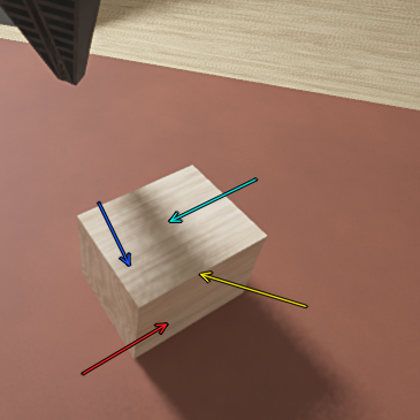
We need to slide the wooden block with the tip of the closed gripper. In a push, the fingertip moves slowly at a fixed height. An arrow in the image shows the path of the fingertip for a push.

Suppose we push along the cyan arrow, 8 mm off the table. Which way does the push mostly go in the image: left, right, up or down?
left

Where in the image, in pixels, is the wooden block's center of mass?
[164, 256]

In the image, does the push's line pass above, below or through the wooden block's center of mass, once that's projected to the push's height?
Above it

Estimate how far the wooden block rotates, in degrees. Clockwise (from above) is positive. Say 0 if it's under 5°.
-28
